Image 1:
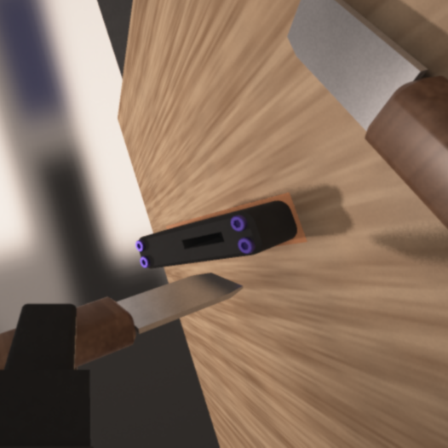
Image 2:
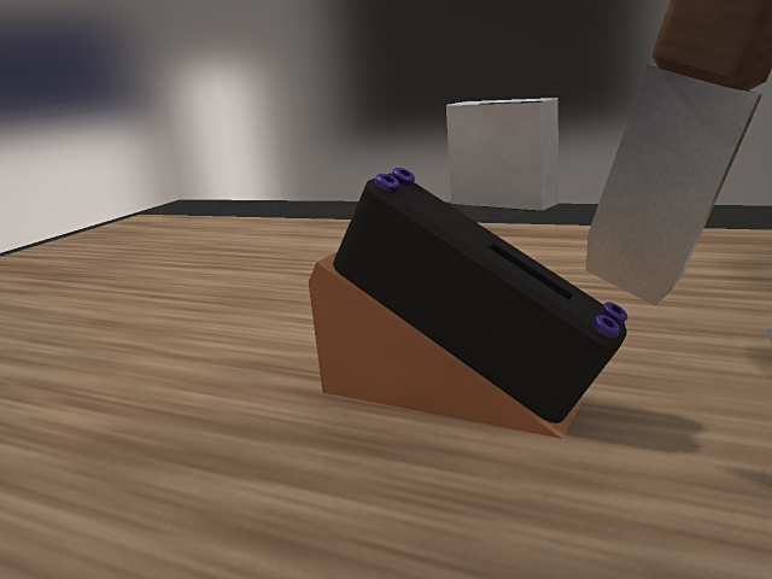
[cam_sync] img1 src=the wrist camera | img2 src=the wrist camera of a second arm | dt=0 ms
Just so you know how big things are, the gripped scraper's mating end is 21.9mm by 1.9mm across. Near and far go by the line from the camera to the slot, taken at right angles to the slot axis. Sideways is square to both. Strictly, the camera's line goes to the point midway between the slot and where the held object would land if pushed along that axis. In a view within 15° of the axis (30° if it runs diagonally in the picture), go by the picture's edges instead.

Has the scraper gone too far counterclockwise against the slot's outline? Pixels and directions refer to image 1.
No
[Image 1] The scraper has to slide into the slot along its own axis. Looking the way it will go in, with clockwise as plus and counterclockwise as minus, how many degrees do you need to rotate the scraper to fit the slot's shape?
-17°
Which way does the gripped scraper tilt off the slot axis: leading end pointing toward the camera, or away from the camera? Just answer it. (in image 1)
toward
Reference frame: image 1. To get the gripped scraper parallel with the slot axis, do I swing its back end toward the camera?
yes
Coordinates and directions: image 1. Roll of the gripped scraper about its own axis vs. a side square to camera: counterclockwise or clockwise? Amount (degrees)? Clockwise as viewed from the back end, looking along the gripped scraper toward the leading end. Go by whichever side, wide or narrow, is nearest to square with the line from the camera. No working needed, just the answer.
30 deg clockwise
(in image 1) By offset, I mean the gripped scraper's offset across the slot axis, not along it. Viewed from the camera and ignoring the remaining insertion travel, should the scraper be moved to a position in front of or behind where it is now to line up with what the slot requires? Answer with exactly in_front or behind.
behind
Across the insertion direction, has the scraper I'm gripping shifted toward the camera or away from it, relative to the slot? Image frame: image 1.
It has shifted toward the camera.
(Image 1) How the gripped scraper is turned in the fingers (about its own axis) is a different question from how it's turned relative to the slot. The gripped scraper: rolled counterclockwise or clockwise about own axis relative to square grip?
counterclockwise
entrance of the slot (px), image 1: (201, 241)
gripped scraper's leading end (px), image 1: (226, 279)
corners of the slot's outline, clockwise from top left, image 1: (181, 240), (220, 232), (224, 241), (184, 249)
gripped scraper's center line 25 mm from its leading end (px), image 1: (172, 299)
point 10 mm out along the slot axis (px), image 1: (186, 246)
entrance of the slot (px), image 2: (530, 270)
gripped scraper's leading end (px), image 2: (620, 287)
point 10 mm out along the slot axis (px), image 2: (550, 239)
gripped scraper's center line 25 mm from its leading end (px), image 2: (662, 179)
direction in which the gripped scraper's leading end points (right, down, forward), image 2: [-0.18, 0.87, 0.45]
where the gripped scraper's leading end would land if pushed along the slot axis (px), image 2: (583, 337)
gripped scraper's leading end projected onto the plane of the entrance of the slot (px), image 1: (249, 269)
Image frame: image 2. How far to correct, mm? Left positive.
19.4 mm
